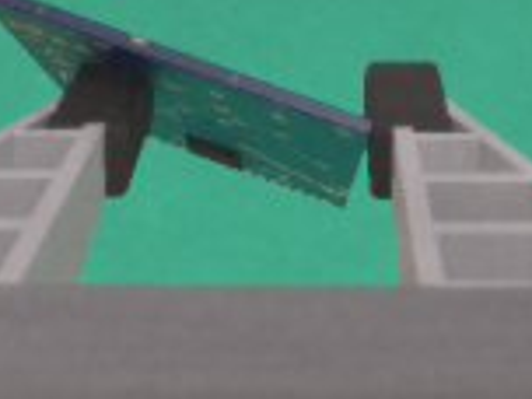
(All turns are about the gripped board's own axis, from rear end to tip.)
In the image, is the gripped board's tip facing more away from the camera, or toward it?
away
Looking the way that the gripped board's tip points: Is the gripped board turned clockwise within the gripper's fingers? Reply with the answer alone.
yes
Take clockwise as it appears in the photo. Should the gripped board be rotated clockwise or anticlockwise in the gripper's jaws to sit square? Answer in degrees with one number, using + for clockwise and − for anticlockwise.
-19
